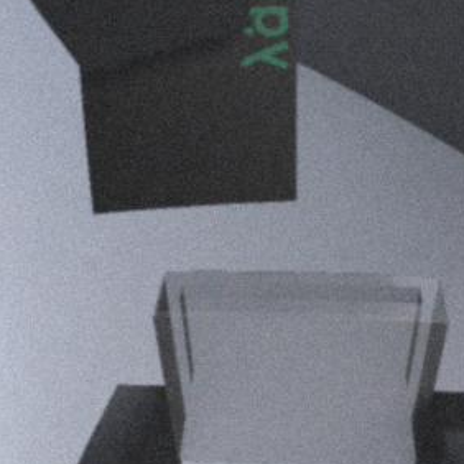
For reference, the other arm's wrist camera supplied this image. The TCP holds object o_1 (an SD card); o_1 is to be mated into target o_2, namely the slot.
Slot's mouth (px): [301, 291]
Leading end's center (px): [194, 204]
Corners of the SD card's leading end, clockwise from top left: [95, 210], [294, 197], [296, 201], [92, 215]
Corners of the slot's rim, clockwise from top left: [182, 282], [420, 287], [423, 303], [179, 298]
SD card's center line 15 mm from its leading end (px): [188, 79]
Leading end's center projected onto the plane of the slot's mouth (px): [195, 209]
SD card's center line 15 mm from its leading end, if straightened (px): [184, 88]
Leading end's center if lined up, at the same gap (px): [301, 286]
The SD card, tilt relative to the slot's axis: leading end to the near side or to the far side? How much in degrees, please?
Near side, 16 degrees
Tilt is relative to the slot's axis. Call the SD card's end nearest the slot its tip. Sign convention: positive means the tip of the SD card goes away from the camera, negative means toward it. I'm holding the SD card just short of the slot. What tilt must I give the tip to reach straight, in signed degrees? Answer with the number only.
16
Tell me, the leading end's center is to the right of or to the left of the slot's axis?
Left
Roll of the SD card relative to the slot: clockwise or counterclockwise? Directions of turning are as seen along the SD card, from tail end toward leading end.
Counterclockwise
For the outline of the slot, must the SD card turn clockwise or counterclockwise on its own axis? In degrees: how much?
Clockwise, 9 degrees
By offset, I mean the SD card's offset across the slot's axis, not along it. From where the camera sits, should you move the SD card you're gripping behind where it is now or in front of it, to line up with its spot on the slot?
In front
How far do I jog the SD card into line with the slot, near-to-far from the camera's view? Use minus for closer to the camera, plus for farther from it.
-17 mm
